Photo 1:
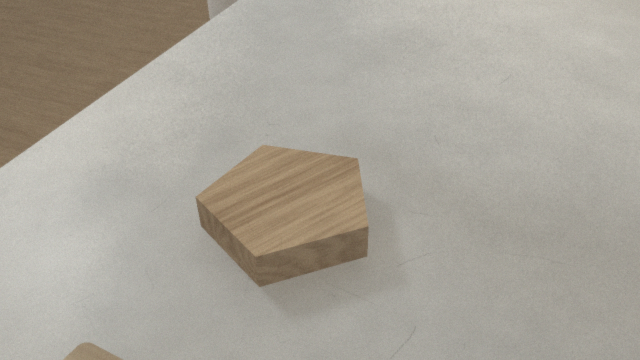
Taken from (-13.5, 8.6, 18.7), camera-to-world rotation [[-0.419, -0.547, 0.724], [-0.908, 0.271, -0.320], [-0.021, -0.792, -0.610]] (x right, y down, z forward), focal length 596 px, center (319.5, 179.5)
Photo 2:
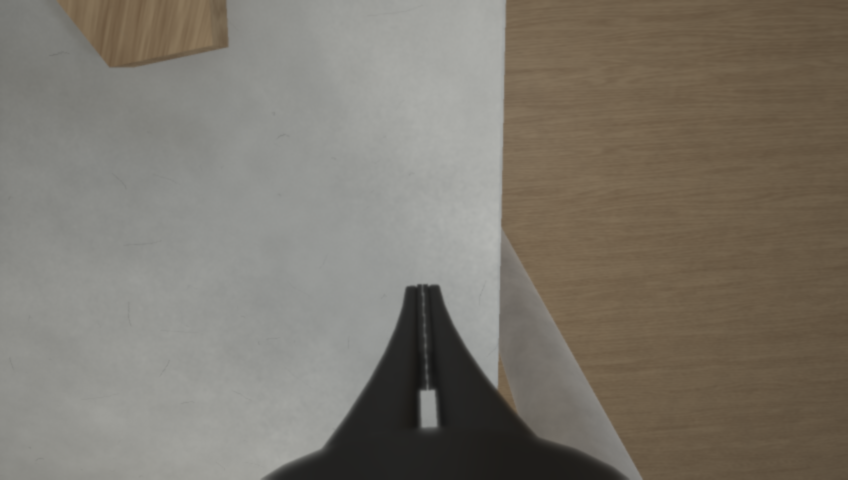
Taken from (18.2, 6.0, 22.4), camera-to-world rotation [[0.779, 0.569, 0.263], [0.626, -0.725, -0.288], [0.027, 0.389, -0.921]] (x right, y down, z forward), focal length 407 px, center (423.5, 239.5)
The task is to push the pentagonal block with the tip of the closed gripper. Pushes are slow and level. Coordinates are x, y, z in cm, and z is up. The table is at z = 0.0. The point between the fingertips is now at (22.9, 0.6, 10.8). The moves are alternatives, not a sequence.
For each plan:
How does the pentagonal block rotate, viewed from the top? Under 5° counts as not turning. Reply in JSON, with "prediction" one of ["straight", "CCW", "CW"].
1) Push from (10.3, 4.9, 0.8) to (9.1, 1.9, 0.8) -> {"prediction": "CW"}
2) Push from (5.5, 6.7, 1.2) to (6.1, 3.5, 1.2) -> {"prediction": "straight"}
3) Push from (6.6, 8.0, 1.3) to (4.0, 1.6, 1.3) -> {"prediction": "CCW"}
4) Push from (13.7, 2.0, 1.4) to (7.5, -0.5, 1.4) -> {"prediction": "CW"}
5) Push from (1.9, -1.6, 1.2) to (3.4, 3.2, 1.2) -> {"prediction": "CW"}
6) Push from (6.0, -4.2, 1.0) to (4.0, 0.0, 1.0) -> {"prediction": "CW"}
